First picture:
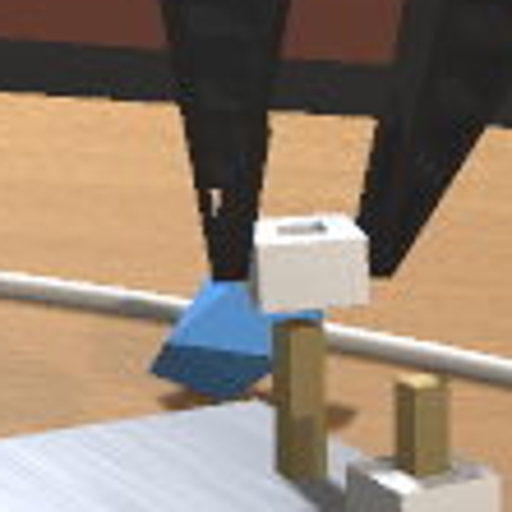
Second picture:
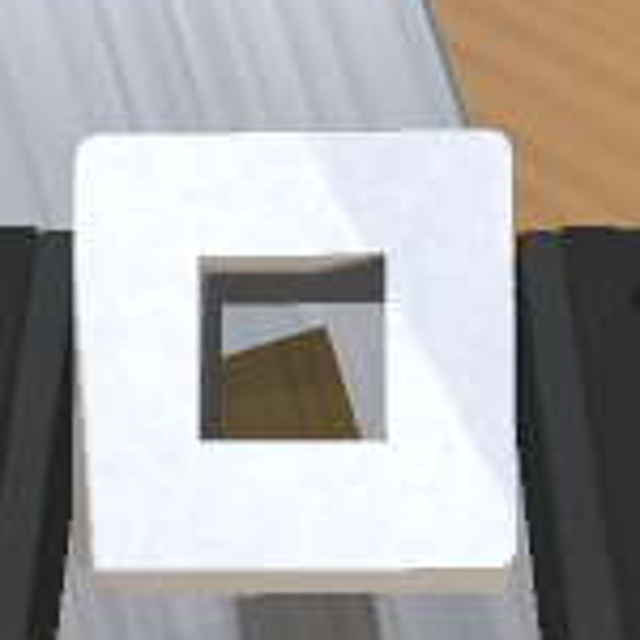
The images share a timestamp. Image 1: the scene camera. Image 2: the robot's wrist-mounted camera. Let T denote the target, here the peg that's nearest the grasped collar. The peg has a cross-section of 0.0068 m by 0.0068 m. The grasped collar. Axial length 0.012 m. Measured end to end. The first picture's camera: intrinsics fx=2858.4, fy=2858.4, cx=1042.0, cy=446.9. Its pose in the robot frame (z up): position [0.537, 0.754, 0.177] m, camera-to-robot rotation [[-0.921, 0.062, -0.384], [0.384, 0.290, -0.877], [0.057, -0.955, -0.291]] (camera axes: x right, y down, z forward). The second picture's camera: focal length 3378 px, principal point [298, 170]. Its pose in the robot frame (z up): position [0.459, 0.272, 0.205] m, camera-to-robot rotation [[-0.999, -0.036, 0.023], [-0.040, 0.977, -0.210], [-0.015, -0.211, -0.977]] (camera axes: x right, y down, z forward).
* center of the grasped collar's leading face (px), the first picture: [305, 297]
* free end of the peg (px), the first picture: [298, 323]
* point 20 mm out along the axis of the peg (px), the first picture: [295, 213]
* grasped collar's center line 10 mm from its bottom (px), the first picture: [301, 242]
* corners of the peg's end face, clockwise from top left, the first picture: [271, 321], [305, 316], [324, 325], [290, 329]
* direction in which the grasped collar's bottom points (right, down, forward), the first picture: [-0.02, 0.95, 0.31]
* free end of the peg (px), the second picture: [280, 410]
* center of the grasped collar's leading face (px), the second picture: [308, 389]
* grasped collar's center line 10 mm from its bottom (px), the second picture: [295, 356]
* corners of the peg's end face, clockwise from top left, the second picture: [193, 365], [325, 324], [367, 456], [233, 498]
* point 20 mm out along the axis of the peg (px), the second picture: [270, 344]
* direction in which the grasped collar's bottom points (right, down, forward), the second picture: [0.06, 0.21, 0.98]
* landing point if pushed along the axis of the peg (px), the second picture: [309, 403]
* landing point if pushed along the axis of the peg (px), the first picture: [305, 322]
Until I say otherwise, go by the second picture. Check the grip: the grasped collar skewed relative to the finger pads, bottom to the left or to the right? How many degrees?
right, 3°
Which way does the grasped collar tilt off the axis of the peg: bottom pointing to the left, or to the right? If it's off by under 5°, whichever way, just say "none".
none
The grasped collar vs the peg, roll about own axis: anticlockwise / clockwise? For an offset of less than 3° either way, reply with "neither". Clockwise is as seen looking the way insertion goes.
clockwise
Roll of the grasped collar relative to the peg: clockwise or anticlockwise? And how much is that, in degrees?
clockwise, 17°
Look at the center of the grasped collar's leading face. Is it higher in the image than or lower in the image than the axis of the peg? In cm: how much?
higher, 0.03 cm
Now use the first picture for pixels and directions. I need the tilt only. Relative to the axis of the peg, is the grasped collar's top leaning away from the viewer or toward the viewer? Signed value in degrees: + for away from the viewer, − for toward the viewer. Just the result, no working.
0
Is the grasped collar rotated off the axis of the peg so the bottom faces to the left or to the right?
right
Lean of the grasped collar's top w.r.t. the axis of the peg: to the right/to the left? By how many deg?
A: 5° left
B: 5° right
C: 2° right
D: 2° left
D
